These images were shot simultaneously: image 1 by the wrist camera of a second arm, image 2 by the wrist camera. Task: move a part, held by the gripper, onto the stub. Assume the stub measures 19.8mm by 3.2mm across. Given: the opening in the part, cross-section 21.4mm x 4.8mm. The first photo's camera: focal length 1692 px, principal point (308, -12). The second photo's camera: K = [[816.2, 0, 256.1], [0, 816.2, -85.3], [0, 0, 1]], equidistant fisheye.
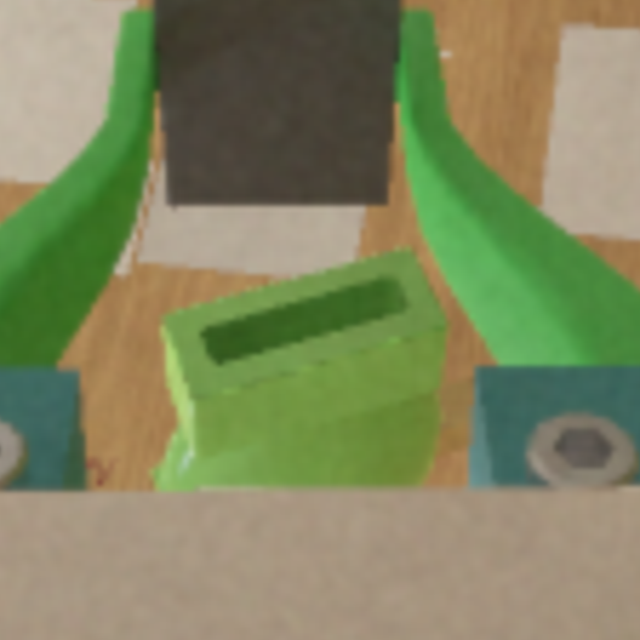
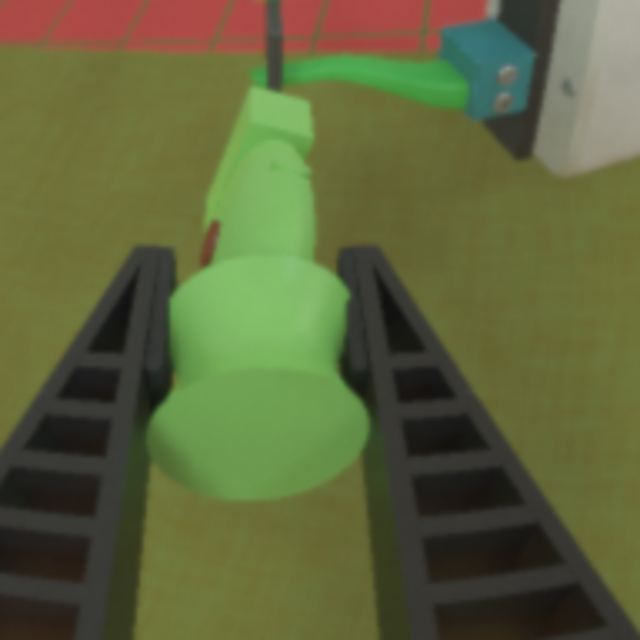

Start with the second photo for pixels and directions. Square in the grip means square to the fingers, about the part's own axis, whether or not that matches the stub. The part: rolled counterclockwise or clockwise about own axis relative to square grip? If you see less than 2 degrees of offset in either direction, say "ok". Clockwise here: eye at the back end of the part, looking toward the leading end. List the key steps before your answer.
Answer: Across its leading end, its midline runs from (227, 145) to (284, 160)
Square in the fingers, that would run from (226, 153) to (286, 153)
So it's rolled about 18° clockwise
So: Clockwise
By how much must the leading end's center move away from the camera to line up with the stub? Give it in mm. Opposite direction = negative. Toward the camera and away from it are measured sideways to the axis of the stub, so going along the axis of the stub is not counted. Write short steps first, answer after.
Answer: The second photo: leading end at (256, 153), stub at (275, 73)
The first photo: leading end at (305, 319), stub at (277, 198)
Let g be the gap along the axis, d the offset away from the second photo's camera, and s the offset to the right in the second photo
s ≈ -3.9 mm
In the second photo it looks 14.7 mm out along the axis: 0.51 g + 0.86 d + 0.02 s = 14.7
In the first photo it looks 12.3 mm out along the axis: 0.63 g + 0.02 d + 0.78 s = 12.3
Solving: g = 24.3 mm, d = 2.8 mm
So: -2.8
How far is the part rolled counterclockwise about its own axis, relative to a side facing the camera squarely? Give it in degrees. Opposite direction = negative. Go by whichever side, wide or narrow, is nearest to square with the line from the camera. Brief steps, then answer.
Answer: Across its leading end, its midline runs from (227, 145) to (284, 160)
Square to the camera, that would run from (226, 153) to (286, 153)
So it's rolled about 18° clockwise
So: -18
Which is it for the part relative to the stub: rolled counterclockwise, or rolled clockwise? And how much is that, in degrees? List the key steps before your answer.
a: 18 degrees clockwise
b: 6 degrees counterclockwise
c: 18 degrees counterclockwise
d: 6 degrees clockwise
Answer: Across its leading end, its midline runs from (227, 145) to (284, 160)
Matched to the stub, that would run from (226, 153) to (286, 153)
So it's rolled about 18° clockwise
So: a
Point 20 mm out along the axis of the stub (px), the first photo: (278, 326)
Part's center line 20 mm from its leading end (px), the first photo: (303, 424)
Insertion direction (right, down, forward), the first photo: [0.01, -0.72, -0.70]
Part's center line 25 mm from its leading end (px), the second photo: (256, 244)
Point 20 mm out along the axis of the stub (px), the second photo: (277, 127)
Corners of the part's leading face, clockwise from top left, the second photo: (251, 85), (310, 101), (261, 214), (206, 200)
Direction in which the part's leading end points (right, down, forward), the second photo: [0.00, -0.33, 0.94]
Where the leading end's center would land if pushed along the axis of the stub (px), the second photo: (256, 85)
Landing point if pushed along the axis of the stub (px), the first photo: (308, 165)
